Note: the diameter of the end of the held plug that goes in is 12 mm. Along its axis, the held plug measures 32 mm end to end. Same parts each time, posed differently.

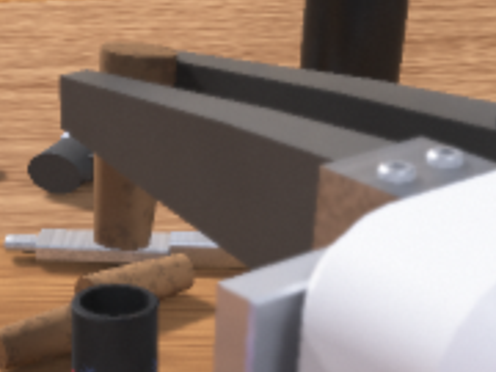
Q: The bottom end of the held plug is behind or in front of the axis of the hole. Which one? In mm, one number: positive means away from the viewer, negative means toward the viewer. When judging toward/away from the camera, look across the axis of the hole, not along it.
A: 3.0

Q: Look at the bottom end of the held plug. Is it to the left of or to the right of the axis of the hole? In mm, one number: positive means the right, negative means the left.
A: 1.1

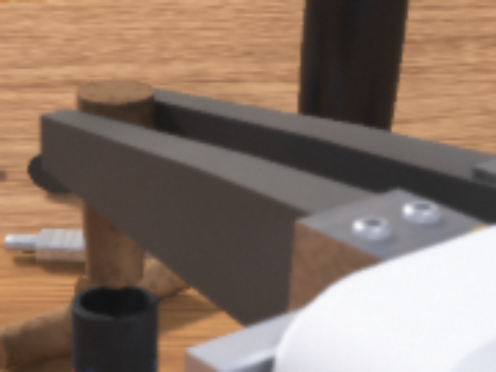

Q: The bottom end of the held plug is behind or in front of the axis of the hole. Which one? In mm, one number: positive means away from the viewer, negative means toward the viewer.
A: 0.0

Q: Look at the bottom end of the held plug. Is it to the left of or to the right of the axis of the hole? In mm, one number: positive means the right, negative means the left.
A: 0.0

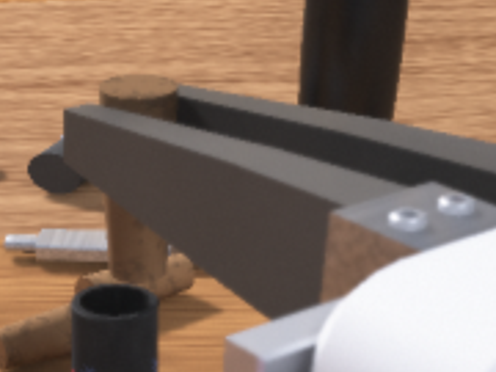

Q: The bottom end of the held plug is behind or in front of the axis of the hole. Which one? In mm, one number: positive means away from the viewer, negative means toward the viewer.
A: -0.2

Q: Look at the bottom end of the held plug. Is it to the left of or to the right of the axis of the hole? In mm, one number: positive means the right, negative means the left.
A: 4.0
